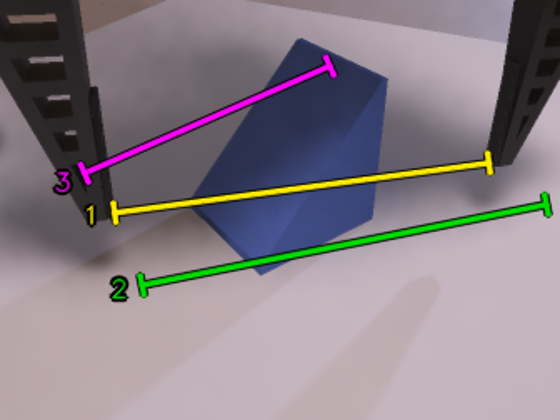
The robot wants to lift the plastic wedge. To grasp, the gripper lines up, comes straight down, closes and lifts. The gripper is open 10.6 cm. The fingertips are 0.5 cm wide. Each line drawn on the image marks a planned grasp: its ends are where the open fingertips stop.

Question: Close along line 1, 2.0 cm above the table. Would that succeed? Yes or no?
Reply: No
